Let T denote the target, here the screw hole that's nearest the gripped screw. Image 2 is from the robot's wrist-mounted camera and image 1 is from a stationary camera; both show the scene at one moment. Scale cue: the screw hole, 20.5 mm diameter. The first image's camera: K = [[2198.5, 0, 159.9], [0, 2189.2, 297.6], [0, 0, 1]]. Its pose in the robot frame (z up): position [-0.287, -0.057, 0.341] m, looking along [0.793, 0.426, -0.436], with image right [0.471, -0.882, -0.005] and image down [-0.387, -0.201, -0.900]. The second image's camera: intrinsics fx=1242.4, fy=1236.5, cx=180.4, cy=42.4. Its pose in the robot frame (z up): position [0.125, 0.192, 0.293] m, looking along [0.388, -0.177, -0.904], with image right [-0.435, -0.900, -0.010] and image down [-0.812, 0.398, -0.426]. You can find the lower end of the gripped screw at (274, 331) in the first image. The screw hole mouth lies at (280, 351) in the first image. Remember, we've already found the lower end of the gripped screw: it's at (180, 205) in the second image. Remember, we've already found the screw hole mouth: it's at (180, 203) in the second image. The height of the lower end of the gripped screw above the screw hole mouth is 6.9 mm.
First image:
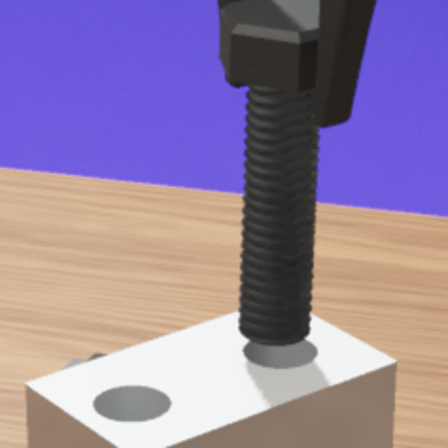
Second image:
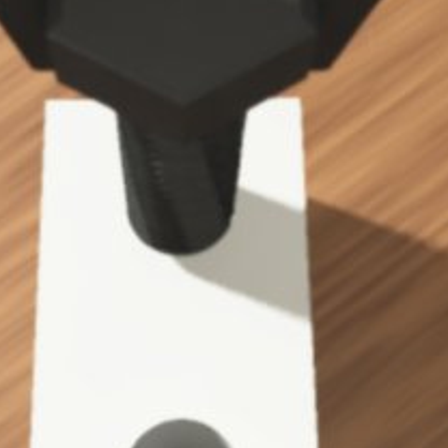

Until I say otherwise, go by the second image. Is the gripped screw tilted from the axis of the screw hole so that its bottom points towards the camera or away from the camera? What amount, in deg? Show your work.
Bottom at (180, 205)
50 mm back along its center line: (181, 93)
If it were straight, that would be at (177, 98)
The difference has a component of 5.4 px away from the camera
At about 6.35 px/mm, that's 5.4 / 6.35 = 0.9 mm
Its top leans asin(0.9 / 50) = 1° that way, so its bottom points towards the camera
Final answer: towards, 1 degree

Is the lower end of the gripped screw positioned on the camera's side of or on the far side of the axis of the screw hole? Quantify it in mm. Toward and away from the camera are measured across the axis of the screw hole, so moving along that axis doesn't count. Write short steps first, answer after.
The second image: bottom at (180, 205), screw hole at (180, 203)
The first image: bottom at (274, 331), screw hole at (280, 351)
Let g be the gap along the axis, d the offset away from the second image's camera, and s the offset to the right in the second image
s ≈ 0.1 mm
In the second image it looks -0.2 mm out along the axis: 0.31 g + 0.95 d = -0.2
In the first image it looks 5.4 mm out along the axis: 0.89 g + 0.3 d - 0.34 s = 5.4
Solving: g = 6.9 mm, d = -2.5 mm
Final answer: camera's side, 2.5 mm

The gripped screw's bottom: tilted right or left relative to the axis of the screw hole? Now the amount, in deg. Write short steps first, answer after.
Bottom at (180, 205)
50 mm back along its center line: (181, 93)
If it were straight, that would be at (177, 98)
The difference has a component of 3.7 px right
At about 6.92 px/mm, that's 3.7 / 6.92 = 0.5 mm
Its top leans asin(0.5 / 50) = 1° that way, so its bottom points left
Final answer: left, 1 degree
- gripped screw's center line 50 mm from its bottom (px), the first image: (281, 157)
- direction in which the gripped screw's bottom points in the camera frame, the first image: [-0.01, 0.90, 0.43]
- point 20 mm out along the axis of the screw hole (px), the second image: (179, 168)
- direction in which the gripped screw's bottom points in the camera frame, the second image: [0.00, 0.44, 0.90]
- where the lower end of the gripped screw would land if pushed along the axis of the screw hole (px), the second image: (181, 216)
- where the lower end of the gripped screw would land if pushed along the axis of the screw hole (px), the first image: (273, 353)

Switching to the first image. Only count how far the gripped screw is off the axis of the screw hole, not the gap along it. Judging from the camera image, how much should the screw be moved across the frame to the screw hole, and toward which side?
1.8 mm toward the right

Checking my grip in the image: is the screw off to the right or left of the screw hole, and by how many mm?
Left, 1.8 mm
